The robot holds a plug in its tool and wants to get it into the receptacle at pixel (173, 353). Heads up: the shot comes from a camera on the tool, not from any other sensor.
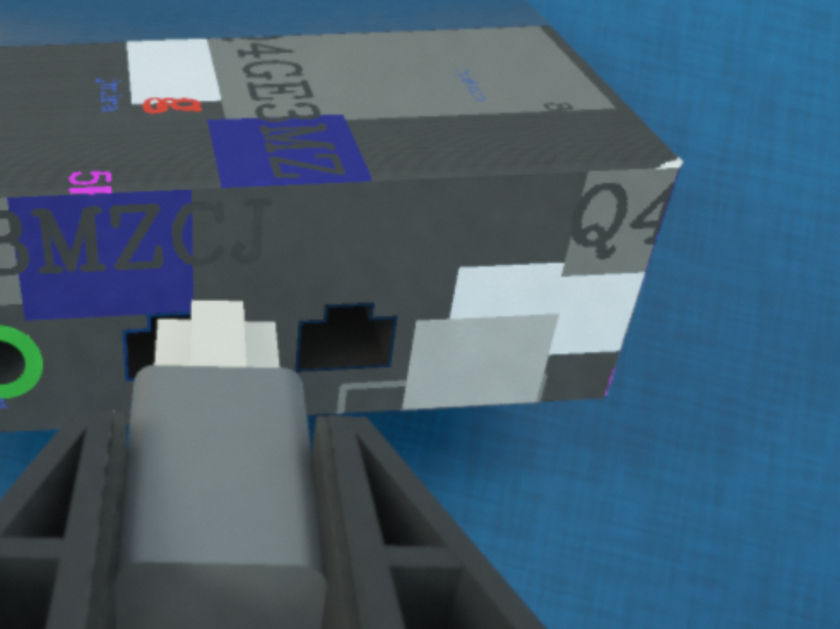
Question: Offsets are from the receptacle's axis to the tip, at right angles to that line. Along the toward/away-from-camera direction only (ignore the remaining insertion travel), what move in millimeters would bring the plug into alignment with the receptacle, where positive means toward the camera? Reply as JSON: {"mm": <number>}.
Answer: {"mm": -17.9}

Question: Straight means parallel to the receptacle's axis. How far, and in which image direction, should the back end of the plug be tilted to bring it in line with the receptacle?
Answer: 5° to the right

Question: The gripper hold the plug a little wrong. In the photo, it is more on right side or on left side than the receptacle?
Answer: Right side

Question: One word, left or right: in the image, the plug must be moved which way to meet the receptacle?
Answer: left

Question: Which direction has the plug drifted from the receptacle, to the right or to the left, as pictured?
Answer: It has drifted to the right.

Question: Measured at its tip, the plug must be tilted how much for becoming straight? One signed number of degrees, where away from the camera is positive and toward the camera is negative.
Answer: -4°

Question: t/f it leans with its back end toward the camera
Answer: true

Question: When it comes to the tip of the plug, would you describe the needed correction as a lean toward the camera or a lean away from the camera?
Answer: Toward
